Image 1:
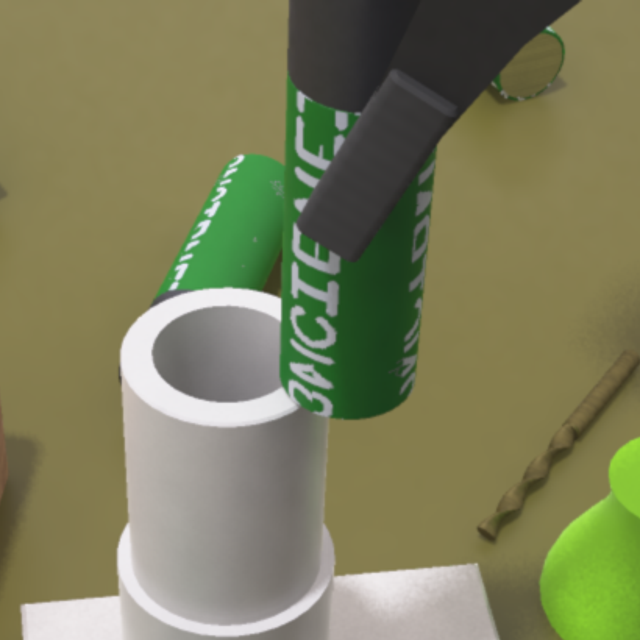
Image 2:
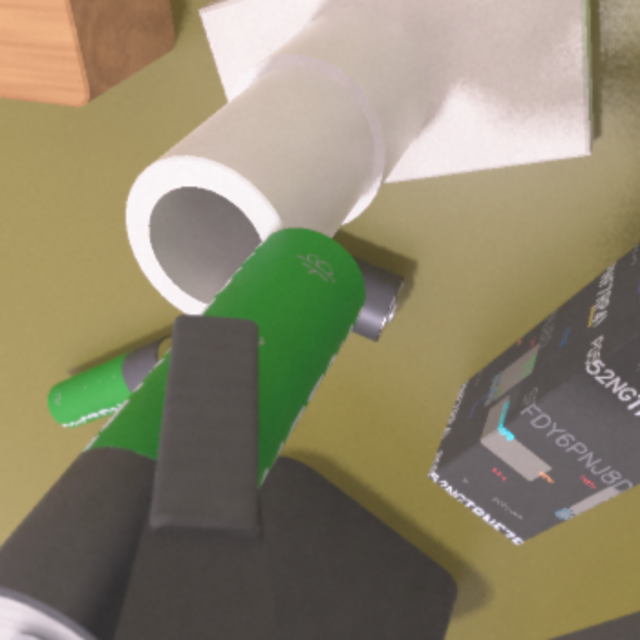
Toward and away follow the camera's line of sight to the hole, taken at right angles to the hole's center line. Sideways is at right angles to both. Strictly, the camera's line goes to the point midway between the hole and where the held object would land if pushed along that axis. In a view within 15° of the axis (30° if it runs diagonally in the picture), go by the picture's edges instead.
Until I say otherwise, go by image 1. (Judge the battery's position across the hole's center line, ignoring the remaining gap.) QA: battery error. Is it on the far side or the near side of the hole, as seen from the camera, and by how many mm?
Near side, 4.2 mm

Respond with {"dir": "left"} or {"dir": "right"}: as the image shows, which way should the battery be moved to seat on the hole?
{"dir": "left"}

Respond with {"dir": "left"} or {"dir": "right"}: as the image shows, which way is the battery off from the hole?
{"dir": "right"}

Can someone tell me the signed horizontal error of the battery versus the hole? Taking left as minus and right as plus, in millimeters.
+16.4 mm
